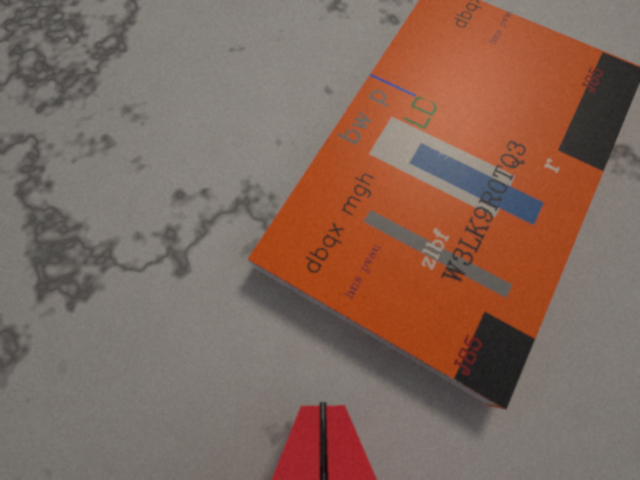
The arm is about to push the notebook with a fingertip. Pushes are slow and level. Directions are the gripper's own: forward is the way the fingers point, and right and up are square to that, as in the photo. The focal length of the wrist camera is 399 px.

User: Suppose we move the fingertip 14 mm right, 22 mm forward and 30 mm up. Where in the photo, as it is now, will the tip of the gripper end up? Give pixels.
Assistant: [367, 288]

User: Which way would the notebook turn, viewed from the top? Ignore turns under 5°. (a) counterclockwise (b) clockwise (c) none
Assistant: c

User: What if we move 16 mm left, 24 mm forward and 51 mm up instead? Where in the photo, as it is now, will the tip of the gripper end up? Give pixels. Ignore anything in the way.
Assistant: [268, 222]

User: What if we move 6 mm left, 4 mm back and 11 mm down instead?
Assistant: [303, 462]
